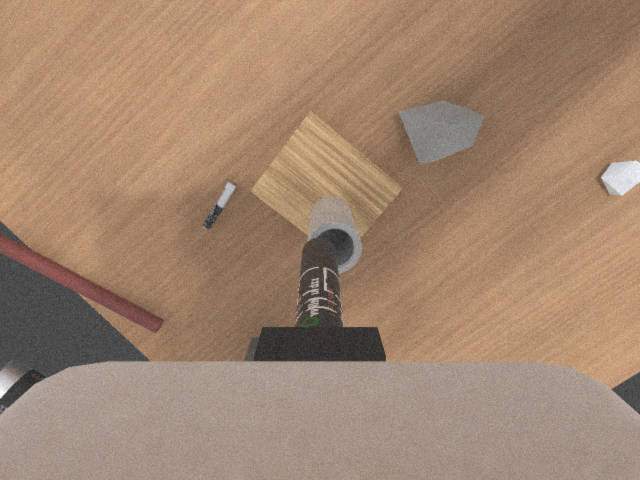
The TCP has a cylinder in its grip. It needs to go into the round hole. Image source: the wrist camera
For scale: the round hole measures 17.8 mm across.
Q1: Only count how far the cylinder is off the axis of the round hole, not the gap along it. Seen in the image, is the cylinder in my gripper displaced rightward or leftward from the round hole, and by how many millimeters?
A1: Leftward, 7 mm
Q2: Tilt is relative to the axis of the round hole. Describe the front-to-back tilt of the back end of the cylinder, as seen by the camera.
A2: Leaning away from the camera
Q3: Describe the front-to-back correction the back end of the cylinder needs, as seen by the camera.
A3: Leaning toward the camera
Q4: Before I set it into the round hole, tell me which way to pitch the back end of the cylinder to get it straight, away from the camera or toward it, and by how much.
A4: Toward the camera by 7°
